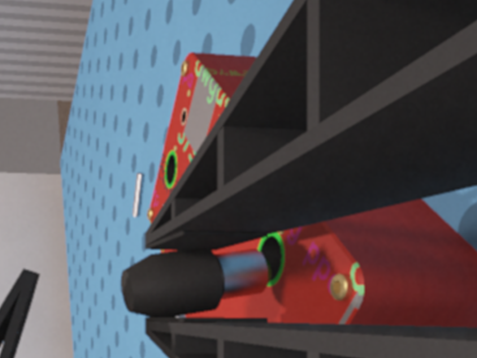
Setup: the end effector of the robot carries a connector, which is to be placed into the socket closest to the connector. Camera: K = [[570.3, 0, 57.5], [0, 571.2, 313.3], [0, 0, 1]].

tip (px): (262, 270)
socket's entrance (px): (270, 258)
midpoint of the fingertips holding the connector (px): (180, 283)
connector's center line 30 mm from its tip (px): (144, 288)
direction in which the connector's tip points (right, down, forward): [0.98, -0.15, 0.13]
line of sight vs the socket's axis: 62°
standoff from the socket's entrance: 4 mm
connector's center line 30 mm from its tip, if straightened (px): (142, 268)
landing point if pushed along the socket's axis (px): (278, 270)

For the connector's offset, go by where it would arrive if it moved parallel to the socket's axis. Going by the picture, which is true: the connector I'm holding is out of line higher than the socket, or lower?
lower

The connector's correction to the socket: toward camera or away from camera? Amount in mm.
Away from camera, 4 mm.

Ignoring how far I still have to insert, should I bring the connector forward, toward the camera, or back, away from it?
I should bring it back.
